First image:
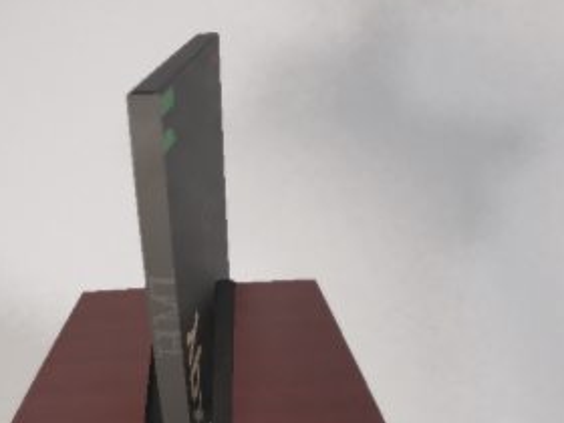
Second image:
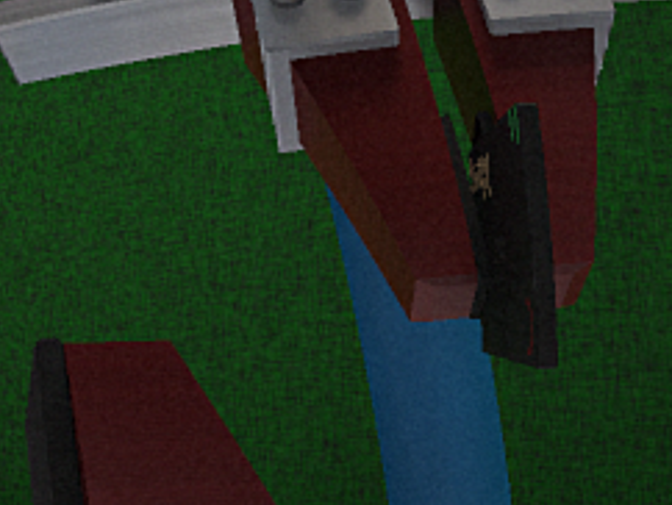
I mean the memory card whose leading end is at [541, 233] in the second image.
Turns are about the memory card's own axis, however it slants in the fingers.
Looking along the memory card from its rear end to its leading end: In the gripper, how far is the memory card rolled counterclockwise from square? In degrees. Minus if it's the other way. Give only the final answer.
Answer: +4.2
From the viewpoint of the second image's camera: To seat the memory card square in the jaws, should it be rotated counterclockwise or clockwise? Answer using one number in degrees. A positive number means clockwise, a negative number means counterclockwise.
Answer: -4.2
